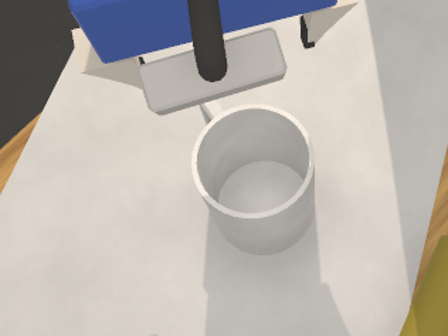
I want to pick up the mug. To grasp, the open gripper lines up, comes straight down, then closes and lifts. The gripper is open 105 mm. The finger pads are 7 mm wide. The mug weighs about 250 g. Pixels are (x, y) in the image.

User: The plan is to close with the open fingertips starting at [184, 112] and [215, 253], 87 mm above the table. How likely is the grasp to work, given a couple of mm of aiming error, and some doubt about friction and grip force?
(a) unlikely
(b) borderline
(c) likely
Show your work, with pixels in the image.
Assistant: Way in: clear.
The fingers overlap it by 16 mm from their tips.
They meet a corner or a slope.
That's too steep for friction to hold.
Answer: a
